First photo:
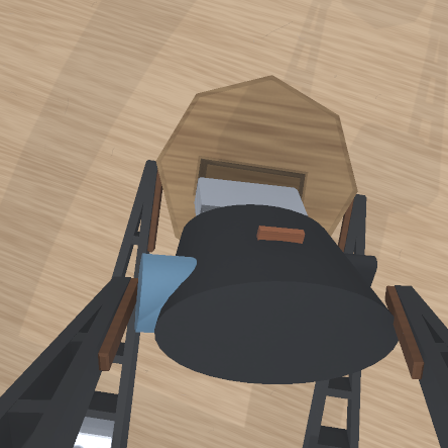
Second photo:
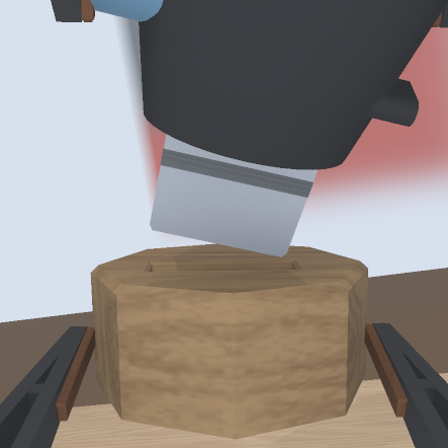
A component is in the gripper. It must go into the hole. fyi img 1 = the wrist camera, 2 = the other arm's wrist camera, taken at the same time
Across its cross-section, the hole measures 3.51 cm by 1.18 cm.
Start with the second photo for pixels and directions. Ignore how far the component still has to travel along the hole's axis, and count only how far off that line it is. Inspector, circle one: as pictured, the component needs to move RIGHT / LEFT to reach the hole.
Right
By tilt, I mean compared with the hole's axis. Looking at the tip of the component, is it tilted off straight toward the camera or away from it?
Away
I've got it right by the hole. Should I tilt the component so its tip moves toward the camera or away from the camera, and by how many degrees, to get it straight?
Tip toward the camera, 29.9°
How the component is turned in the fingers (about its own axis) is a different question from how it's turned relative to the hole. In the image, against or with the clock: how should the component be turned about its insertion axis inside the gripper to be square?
against the clock
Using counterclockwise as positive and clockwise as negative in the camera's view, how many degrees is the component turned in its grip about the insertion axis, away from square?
-9.9°
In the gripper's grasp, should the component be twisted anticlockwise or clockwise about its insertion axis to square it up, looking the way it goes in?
Anticlockwise
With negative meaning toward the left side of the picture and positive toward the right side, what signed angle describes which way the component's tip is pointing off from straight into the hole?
-13.0°
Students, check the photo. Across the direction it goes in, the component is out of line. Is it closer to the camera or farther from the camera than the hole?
Closer
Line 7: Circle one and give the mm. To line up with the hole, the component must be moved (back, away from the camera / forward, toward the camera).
Back, away from the camera, 3.7 mm
